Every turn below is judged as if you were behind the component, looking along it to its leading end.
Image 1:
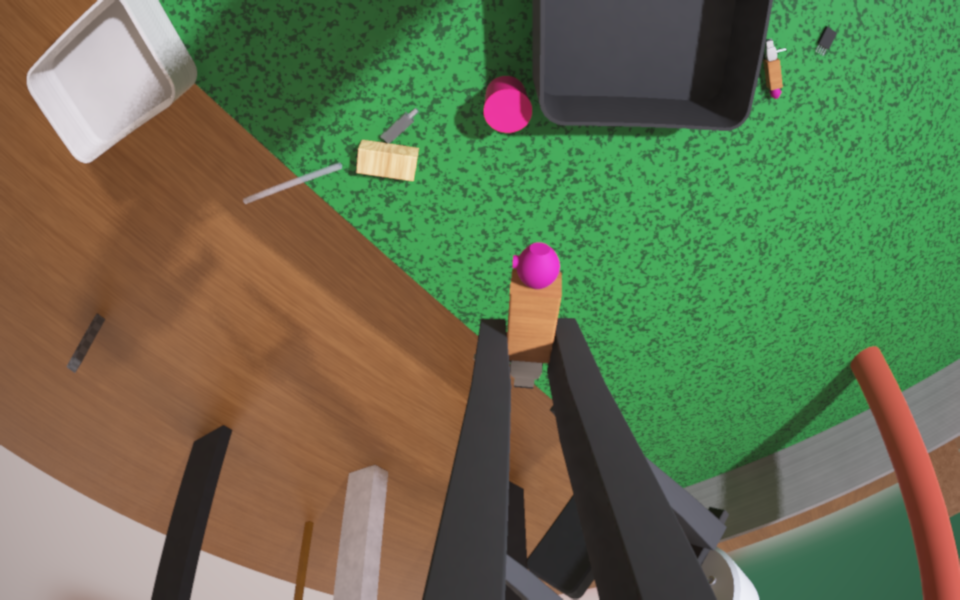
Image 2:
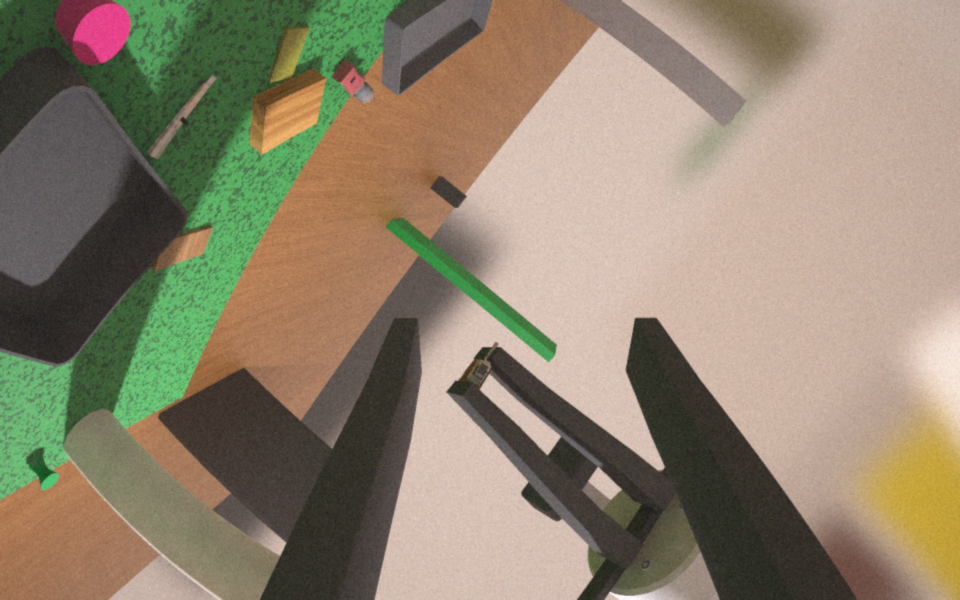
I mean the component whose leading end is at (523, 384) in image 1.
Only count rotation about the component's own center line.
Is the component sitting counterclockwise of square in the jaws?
No
